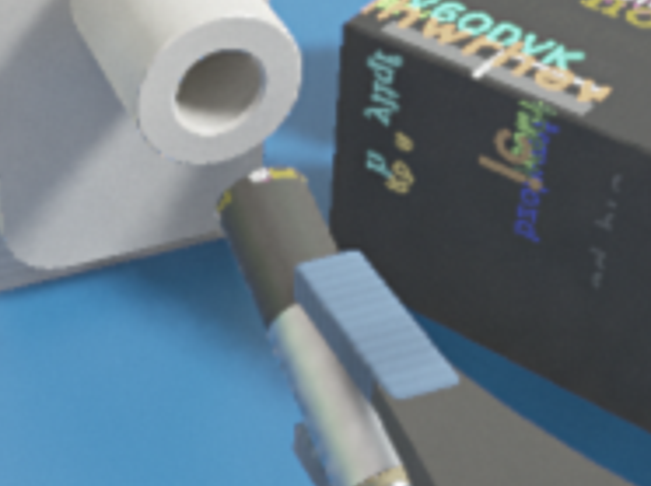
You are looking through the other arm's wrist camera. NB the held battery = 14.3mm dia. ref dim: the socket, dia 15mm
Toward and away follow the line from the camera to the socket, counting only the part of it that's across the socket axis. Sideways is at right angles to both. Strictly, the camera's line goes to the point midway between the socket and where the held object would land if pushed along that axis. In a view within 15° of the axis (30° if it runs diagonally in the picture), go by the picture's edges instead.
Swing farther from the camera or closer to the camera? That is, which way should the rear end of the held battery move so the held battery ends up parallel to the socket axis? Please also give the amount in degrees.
17.0 degrees closer
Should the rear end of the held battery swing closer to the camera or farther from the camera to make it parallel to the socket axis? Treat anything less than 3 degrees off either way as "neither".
Closer
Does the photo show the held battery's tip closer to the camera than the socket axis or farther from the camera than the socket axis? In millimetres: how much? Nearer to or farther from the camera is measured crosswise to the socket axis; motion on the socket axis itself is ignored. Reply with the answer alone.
2 mm closer
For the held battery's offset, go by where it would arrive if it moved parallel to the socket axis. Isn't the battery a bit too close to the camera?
Yes
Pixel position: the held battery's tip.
[258, 193]
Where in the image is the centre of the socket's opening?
[220, 92]
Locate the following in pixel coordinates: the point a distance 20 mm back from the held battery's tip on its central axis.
[308, 304]
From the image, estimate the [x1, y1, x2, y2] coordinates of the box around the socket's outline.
[177, 52, 262, 130]
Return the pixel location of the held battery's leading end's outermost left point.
[216, 214]
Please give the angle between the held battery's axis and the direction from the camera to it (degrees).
61.2
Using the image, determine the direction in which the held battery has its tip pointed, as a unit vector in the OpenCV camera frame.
[-0.33, -0.80, 0.50]
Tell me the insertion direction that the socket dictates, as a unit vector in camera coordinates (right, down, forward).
[-0.34, -0.58, 0.74]
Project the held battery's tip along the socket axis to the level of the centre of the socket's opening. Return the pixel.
[194, 96]
